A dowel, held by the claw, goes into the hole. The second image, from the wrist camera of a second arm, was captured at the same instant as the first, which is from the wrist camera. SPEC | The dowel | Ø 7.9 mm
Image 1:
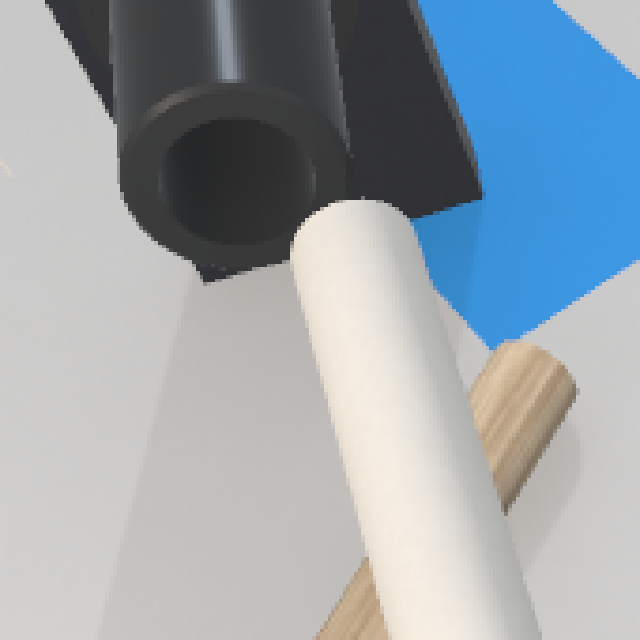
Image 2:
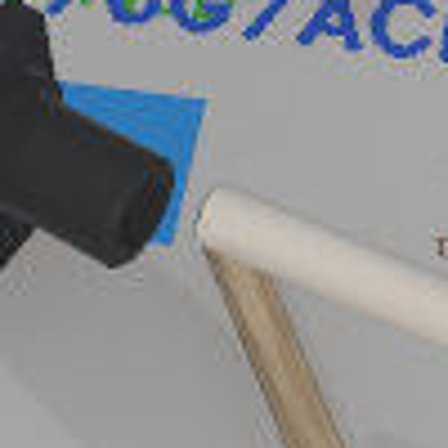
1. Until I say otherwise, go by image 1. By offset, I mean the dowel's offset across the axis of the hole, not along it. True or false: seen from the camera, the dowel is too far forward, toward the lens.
False
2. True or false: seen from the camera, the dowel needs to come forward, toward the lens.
True
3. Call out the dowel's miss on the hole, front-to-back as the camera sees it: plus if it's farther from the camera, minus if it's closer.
+1.1 mm
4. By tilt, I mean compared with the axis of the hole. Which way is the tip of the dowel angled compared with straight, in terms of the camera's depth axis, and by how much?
Away from the camera, 2°
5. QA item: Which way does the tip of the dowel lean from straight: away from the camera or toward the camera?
The tip leans 2° away from the camera.
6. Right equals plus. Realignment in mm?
-6.5 mm
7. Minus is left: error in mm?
6.5 mm
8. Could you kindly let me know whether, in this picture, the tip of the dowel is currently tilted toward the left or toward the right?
The tip is tilted toward the left.
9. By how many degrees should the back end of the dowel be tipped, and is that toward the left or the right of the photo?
5°, toward the left.
